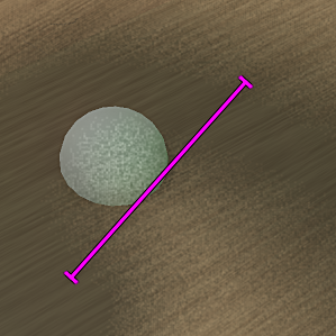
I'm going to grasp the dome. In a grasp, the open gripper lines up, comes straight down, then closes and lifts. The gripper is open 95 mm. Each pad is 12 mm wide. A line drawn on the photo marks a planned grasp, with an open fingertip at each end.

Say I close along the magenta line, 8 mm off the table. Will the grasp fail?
Yes
